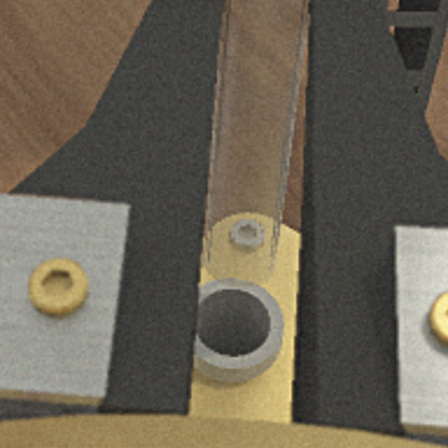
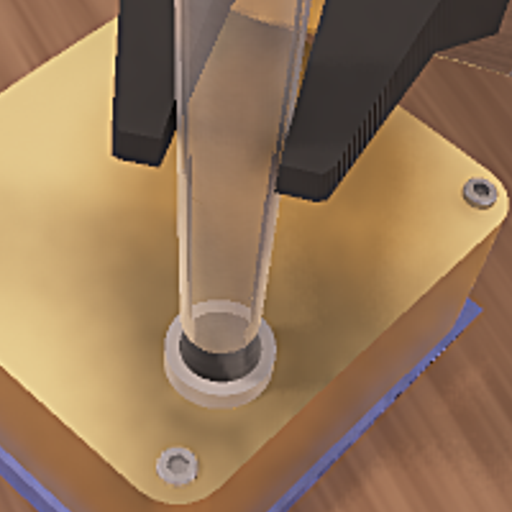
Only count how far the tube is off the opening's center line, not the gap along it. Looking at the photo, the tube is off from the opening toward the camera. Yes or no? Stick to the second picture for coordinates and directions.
Yes
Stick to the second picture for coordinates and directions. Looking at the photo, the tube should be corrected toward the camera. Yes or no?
No
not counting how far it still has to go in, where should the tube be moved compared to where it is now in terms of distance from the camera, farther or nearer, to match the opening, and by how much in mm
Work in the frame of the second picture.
farther, 3 mm
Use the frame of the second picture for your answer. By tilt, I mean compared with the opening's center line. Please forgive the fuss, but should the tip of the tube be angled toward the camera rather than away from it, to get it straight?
Yes
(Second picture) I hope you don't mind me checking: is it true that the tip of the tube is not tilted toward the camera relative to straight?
Yes
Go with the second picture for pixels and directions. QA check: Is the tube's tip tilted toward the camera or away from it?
The tip is tilted 10° away from the camera.
